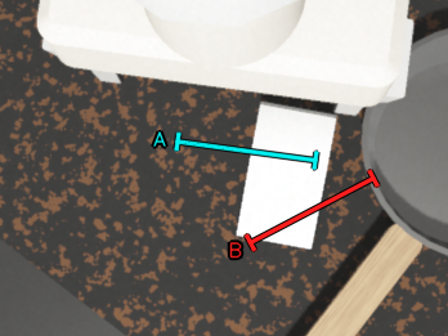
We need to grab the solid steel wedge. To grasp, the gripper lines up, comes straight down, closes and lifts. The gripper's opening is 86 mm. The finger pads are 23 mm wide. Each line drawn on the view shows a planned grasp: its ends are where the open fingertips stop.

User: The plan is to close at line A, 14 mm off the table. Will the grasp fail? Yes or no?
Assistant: Yes
